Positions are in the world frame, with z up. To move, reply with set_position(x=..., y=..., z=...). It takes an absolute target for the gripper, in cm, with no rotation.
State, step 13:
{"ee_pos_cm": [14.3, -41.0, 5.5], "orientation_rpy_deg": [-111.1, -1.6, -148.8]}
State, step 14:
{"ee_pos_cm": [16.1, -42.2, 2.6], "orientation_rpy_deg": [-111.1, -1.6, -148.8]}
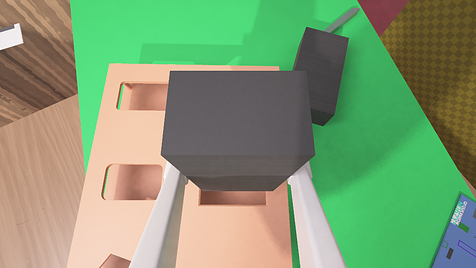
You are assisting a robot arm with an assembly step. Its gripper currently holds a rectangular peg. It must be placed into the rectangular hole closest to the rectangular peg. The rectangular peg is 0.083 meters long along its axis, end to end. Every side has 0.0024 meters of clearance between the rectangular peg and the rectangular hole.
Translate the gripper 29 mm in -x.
set_position(x=13.2, y=-42.2, z=2.6)

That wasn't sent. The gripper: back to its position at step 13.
set_position(x=14.3, y=-41.0, z=5.5)
